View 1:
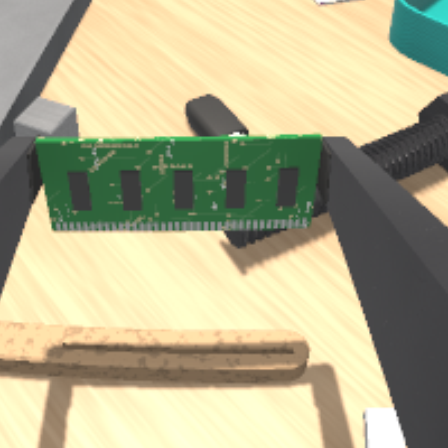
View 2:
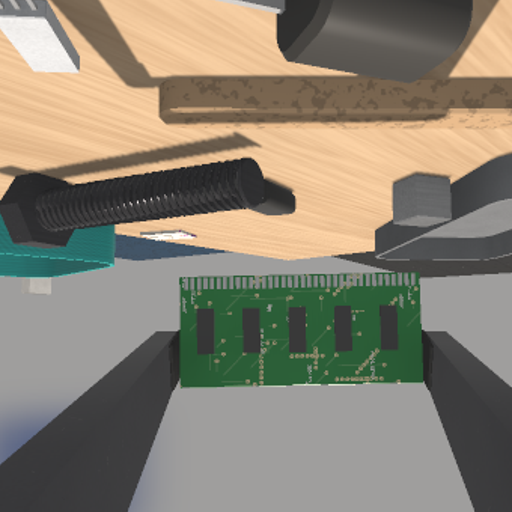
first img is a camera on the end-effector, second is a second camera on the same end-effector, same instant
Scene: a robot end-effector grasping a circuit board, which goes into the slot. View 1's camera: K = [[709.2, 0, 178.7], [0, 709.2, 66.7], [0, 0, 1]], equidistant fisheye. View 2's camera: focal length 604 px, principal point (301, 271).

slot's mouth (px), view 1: (177, 350)
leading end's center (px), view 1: (181, 229)
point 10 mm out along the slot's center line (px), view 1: (177, 333)
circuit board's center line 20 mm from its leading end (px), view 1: (179, 178)
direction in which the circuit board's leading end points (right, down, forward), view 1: [0.02, 0.83, 0.55]
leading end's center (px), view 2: (299, 274)
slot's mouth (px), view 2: (302, 119)
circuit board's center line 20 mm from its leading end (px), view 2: (300, 339)
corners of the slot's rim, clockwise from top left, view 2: (179, 118), (424, 118), (423, 121), (180, 120)
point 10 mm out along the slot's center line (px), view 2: (303, 152)
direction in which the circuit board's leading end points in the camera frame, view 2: [-0.02, -1.00, 0.09]
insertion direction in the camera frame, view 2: [-0.01, -0.99, 0.11]
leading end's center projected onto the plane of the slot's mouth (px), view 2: (298, 133)
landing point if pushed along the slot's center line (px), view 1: (182, 319)

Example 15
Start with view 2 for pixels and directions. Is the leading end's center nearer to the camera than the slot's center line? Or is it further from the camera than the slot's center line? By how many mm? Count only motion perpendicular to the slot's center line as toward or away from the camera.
12 mm further

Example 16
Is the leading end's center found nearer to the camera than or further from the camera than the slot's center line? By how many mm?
12 mm further

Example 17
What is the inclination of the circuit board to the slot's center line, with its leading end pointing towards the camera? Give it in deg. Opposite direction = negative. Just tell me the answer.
1

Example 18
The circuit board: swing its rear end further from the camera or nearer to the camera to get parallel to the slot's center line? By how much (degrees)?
1° nearer

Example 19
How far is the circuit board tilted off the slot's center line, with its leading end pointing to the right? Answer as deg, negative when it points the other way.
-1

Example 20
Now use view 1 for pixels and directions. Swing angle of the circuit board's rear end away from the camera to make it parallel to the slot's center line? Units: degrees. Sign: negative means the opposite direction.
-1
